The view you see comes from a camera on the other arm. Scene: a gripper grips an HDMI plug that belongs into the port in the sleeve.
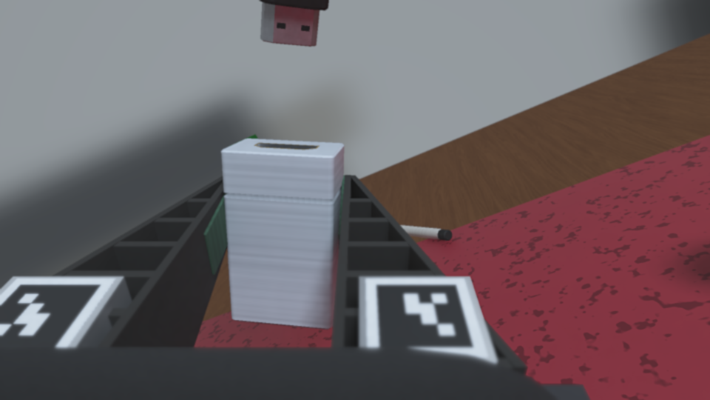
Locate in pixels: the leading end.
(289, 43)
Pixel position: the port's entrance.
(285, 146)
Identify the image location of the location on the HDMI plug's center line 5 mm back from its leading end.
(291, 22)
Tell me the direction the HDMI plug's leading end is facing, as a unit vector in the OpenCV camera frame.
[-0.14, 0.89, 0.43]
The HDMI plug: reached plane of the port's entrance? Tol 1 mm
no
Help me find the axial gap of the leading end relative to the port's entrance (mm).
23.8 mm
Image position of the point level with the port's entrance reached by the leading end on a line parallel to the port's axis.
(291, 136)
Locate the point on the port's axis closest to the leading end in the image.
(283, 41)
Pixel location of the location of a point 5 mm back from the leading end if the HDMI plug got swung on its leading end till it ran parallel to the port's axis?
(289, 22)
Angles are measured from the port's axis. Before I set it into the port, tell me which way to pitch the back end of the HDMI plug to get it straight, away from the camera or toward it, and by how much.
Away from the camera by 9.3°
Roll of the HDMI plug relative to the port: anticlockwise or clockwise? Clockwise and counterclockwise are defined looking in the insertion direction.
anticlockwise
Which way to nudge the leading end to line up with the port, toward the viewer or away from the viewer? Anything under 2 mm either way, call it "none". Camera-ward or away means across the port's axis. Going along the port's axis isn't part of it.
toward
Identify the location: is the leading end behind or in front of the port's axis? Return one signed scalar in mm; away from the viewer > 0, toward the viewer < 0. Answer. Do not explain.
+13.9
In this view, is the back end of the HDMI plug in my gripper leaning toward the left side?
No
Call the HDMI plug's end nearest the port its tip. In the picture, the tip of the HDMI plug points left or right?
left
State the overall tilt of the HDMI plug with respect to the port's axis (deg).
10.7°
